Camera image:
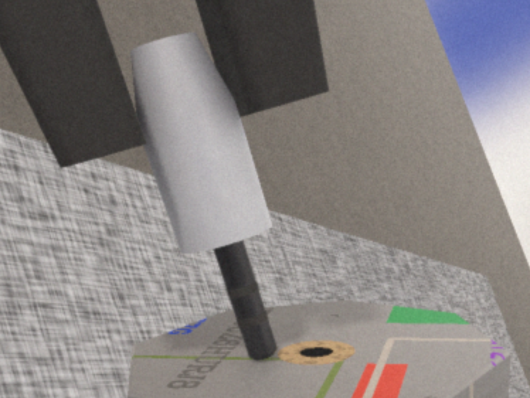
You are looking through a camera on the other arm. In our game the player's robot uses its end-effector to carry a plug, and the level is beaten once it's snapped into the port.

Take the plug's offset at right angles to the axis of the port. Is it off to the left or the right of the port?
left
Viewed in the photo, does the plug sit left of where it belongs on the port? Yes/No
Yes
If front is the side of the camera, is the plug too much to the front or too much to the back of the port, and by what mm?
Too much to the front, 1.5 mm.
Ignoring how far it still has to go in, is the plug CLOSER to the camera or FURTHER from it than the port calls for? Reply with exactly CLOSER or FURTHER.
CLOSER
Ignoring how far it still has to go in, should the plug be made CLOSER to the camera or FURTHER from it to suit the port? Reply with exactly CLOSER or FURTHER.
FURTHER
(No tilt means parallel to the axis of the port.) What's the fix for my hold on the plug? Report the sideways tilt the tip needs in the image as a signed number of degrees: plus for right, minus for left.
-12.7°
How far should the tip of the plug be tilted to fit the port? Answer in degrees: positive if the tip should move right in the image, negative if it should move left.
-12.7°
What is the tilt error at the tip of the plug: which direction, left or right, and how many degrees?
Right, 12.7°
